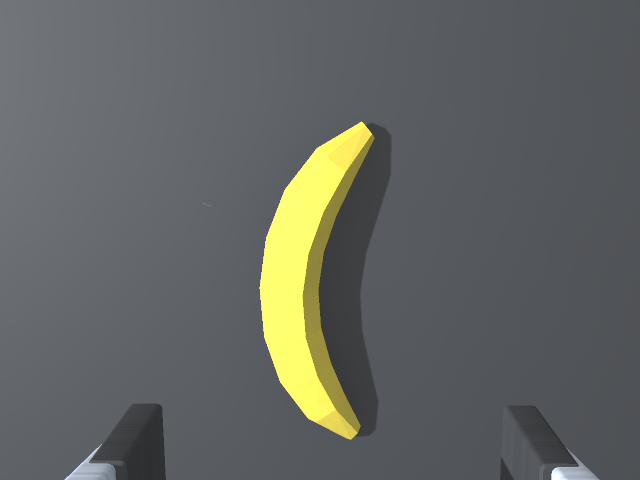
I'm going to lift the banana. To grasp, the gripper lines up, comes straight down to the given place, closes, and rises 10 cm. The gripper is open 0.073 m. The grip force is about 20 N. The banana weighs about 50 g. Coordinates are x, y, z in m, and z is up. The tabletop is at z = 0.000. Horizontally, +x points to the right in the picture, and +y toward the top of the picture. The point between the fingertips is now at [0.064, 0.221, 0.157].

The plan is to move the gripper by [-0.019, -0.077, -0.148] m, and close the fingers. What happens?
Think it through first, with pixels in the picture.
Open fingertips: [215, 438] and [369, 439]
Their height above the table: 0.009 m
Way in: clear.
The fingers overlap it by 0.005 m from their tips.
They meet a corner or a slope.
That's too steep for friction to hold.
Answer: It slips out of the fingers as they lift.
